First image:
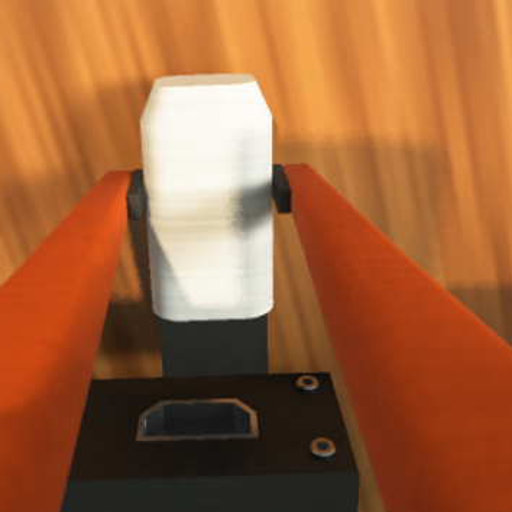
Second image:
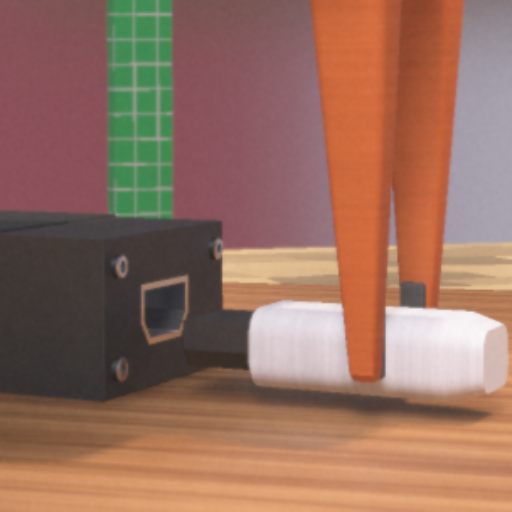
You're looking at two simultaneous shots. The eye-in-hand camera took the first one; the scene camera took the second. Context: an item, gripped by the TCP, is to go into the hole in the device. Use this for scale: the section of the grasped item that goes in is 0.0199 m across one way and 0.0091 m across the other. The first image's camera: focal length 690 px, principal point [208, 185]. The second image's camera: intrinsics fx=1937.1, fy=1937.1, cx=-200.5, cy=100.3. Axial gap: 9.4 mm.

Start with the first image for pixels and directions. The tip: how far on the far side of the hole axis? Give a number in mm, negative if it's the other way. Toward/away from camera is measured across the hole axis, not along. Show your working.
The first image: tip at [215, 363], hole at [197, 418]
The second image: tip at [202, 337], hole at [164, 310]
Let g be the gap along the axis, d the offset away from the first image's camera, and s the offset to the right in the first image
s ≈ 3.8 mm
In the first image it looks 10.1 mm out along the axis: 0.8 g + 0.6 d - 0.01 s = 10.1
In the second image it looks 4.9 mm across the axis (down is positive): 0.99 d + 0.15 s = 4.9
Solving: g = 9.4 mm, d = 4.4 mm
=> 4.4
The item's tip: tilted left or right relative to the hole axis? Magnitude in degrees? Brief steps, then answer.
Tip at [215, 363]
50 mm back along its center line: [205, 111]
If it were straight, that would be at [205, 111]
The difference has a component of 0.0 px left
At about 5.8 px/mm, that's 0.0 / 5.8 = 0.0 mm
Its back end leans asin(0.0 / 50) = 0° that way
=> 0 degrees
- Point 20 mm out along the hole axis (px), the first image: [193, 327]
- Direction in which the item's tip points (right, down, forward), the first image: [0.04, 0.95, 0.32]
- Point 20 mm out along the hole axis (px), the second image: [261, 316]
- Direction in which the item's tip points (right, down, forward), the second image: [-0.83, 0.00, 0.56]
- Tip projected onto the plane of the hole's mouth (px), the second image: [157, 334]
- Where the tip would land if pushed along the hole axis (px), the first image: [216, 403]
